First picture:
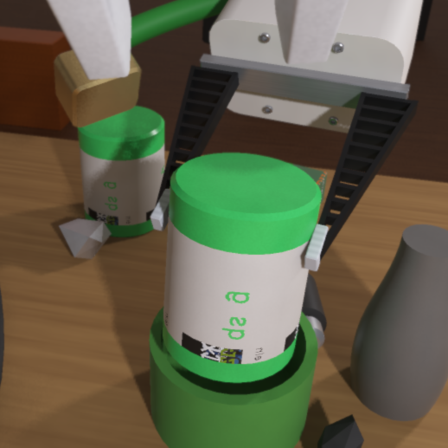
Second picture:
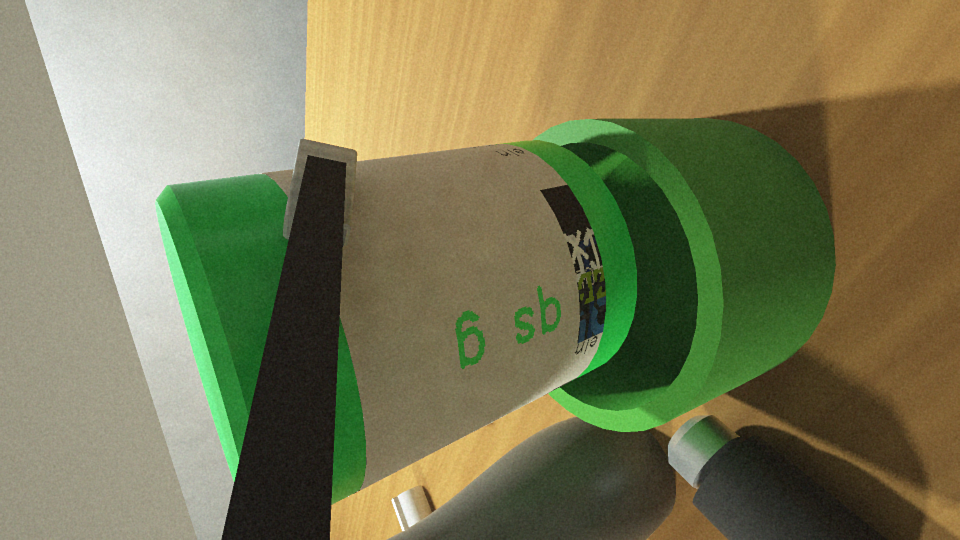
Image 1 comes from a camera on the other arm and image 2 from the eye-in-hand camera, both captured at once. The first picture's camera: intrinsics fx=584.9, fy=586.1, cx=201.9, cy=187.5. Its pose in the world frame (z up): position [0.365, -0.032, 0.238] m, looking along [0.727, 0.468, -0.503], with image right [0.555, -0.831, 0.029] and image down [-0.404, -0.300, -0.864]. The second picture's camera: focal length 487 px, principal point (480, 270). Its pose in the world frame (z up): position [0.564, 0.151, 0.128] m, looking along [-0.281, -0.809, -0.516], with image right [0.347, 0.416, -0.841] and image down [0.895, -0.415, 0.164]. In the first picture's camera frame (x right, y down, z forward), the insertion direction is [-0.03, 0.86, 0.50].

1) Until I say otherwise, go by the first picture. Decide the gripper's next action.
Swing the held item's tail end 5° to the near side, pivoting on its leading end. Move the held item 7.2 mm to the far side. Then push it straight in.
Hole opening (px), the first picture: (233, 336)
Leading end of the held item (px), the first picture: (228, 337)
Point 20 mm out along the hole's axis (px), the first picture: (235, 302)
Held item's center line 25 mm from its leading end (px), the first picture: (233, 291)
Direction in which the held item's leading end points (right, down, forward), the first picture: [-0.07, 0.90, 0.43]
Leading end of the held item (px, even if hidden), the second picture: (544, 258)
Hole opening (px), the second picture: (577, 279)
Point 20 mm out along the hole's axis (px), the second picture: (513, 294)
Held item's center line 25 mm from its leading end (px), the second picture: (462, 284)
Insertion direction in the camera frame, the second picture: [0.84, -0.16, 0.52]
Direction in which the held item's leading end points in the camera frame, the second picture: [0.80, -0.24, 0.55]
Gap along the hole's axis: 6.0 mm
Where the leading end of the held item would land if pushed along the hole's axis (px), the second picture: (562, 255)
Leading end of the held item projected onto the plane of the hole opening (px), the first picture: (227, 347)
